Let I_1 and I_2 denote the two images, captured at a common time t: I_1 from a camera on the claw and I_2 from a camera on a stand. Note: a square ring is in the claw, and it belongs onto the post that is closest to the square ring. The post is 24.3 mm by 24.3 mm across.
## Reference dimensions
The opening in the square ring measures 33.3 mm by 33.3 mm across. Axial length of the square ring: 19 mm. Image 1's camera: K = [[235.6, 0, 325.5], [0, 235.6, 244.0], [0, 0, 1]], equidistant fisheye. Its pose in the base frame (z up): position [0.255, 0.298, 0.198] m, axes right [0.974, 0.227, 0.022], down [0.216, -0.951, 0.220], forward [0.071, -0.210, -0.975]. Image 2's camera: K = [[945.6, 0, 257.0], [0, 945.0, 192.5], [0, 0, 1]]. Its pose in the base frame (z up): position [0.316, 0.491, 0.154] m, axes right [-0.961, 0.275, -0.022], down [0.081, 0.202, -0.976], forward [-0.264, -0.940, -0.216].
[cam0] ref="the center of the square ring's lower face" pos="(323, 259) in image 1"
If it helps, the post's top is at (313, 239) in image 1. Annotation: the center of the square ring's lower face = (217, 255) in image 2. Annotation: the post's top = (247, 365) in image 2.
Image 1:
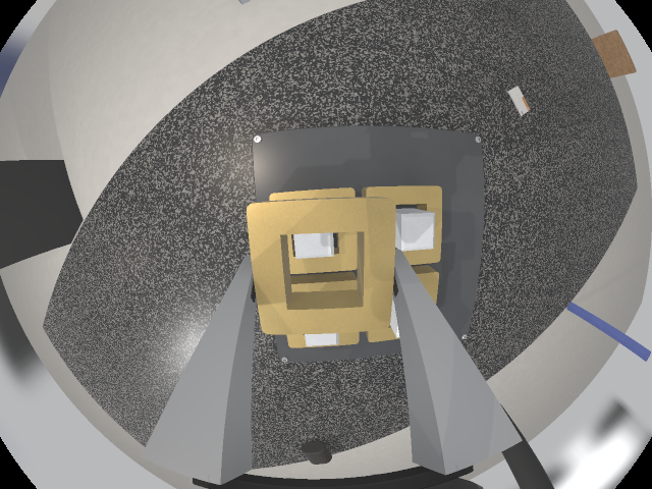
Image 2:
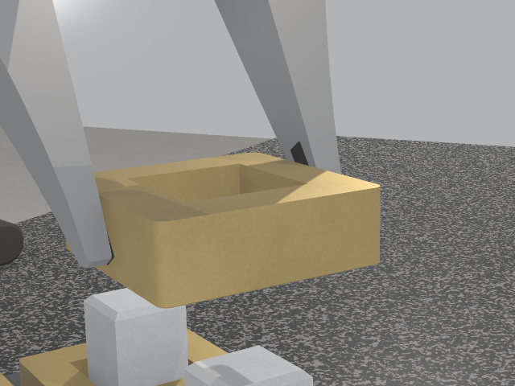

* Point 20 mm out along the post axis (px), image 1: (312, 246)
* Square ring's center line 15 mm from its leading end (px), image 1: (323, 269)
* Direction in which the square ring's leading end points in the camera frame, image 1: [-0.02, -0.22, 0.98]
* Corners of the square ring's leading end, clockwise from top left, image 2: (63, 247), (257, 215), (384, 263), (161, 310)
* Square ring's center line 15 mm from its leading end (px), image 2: (215, 197)
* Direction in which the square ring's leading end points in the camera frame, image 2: [0.02, 0.98, 0.22]
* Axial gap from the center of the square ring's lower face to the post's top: 29.6 mm
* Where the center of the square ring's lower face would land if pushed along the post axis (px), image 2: (220, 364)
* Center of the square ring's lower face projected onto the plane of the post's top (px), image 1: (322, 246)
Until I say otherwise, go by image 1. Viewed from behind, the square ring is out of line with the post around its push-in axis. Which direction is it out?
Clockwise
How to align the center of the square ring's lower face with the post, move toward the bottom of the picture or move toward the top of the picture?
Up
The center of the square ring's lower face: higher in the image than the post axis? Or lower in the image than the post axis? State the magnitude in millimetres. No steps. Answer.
Lower, 4.4 mm
